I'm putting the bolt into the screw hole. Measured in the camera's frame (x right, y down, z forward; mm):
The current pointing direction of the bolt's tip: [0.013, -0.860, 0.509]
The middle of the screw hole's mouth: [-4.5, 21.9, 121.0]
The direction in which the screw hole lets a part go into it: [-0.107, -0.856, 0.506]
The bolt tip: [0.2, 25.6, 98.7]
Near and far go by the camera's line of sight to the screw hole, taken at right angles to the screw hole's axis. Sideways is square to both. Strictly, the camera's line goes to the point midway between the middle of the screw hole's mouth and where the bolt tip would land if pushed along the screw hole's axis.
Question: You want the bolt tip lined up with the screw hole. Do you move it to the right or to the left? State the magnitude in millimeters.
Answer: left, 3.4 mm

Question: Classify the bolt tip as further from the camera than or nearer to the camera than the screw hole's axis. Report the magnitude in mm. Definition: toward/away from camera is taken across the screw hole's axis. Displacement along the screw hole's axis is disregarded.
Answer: nearer, 17.3 mm

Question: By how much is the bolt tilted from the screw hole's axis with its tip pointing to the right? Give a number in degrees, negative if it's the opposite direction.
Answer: +7
